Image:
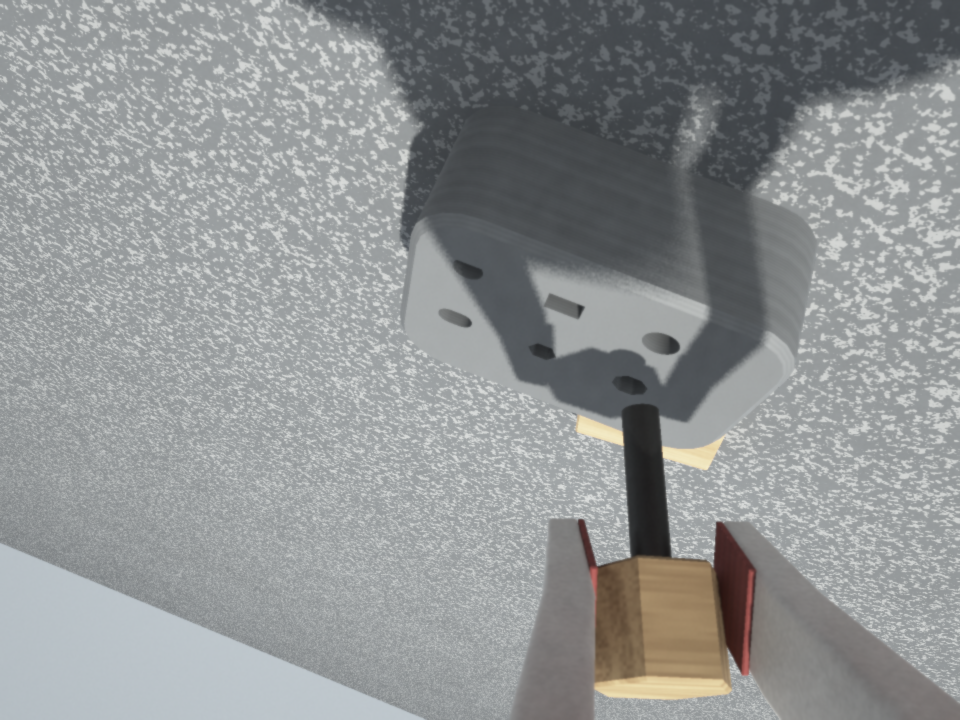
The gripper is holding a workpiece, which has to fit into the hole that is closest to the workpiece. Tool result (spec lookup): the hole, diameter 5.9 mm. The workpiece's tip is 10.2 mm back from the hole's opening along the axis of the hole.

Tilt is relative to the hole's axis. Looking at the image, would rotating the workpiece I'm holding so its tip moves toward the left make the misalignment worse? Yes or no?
Yes
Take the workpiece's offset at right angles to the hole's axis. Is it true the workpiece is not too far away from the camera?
No
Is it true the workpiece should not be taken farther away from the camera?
Yes
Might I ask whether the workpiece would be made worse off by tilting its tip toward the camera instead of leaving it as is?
Yes
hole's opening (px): x=660, y=343
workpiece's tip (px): x=640, y=411
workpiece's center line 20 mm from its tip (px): x=649, y=541
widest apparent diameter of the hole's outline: 39 px
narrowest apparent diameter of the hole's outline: 20 px
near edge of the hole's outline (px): x=663, y=333
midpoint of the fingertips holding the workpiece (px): x=647, y=567
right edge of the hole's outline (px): x=679, y=348
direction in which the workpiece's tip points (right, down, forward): [0.02, -0.88, 0.47]
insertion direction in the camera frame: [0.33, -0.82, 0.46]
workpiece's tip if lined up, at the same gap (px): x=644, y=400
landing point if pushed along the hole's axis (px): x=655, y=356
